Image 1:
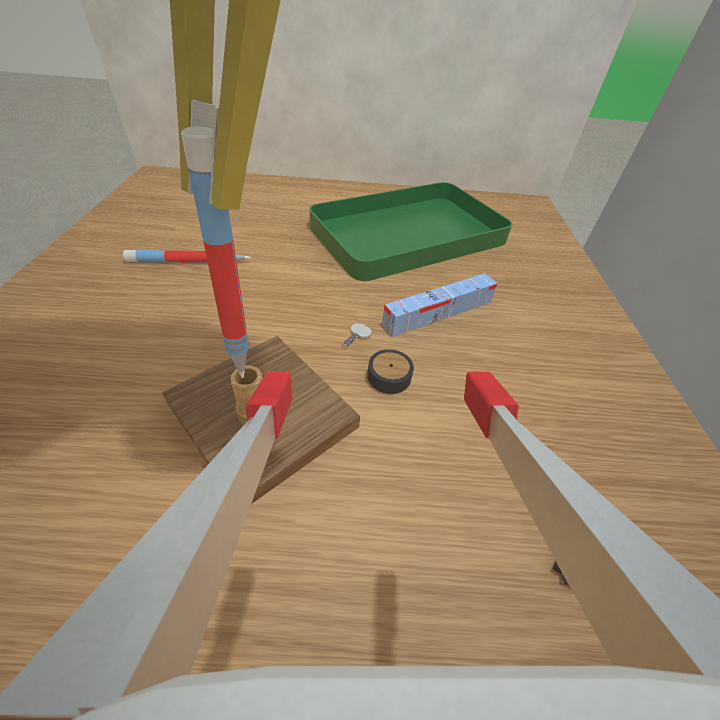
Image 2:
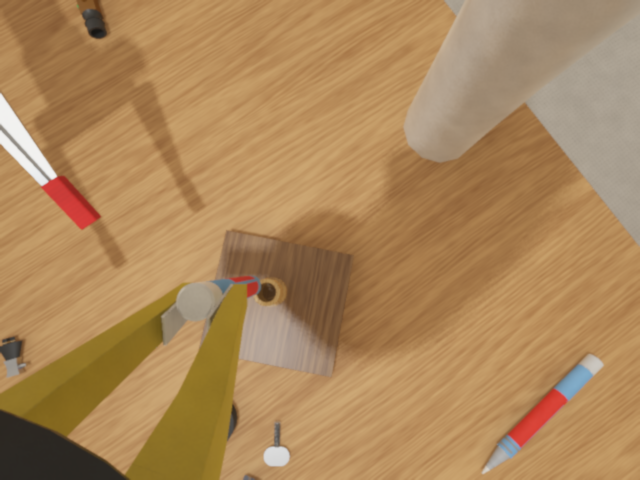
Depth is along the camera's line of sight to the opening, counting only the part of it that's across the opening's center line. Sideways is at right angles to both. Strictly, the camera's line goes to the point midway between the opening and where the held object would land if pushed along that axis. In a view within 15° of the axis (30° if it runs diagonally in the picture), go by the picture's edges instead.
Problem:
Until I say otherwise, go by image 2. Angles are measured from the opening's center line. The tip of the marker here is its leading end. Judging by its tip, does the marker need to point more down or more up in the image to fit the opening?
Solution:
down

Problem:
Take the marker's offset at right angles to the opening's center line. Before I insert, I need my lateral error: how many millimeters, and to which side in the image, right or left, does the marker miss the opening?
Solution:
6 mm, left

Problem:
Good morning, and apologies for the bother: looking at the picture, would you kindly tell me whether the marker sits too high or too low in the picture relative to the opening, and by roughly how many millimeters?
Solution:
Too high, by 7 mm

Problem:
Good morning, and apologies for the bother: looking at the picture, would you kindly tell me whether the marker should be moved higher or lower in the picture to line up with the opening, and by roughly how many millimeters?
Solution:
Lower, by 7 mm

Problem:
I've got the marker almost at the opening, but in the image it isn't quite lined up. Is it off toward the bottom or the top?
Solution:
top
